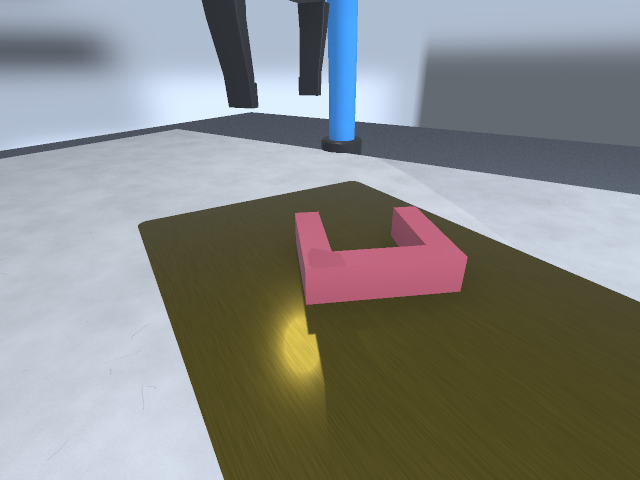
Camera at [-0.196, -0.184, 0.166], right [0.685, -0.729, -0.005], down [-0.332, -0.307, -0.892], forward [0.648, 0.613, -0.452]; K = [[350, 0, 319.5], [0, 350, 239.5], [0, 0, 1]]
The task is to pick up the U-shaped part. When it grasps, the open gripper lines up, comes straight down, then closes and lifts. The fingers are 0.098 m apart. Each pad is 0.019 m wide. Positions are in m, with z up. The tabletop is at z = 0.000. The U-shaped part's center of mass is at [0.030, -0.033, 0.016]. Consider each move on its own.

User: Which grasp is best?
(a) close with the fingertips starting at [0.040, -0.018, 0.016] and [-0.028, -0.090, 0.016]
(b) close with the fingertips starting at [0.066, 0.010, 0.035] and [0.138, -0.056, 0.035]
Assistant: (a)

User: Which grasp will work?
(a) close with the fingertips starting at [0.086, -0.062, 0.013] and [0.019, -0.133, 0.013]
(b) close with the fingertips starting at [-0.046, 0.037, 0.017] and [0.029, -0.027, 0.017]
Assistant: (b)

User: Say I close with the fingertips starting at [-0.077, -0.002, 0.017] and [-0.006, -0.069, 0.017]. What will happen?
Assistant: A finger hits the U-shaped part on the way in.

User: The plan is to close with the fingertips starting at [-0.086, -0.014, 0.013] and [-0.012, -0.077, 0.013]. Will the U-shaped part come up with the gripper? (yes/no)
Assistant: no

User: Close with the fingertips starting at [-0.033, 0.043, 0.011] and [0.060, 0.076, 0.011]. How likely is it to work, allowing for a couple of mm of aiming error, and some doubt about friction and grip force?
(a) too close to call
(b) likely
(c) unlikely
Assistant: c

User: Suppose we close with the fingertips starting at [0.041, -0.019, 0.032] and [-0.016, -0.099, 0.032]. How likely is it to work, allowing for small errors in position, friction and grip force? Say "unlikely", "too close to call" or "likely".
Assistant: too close to call
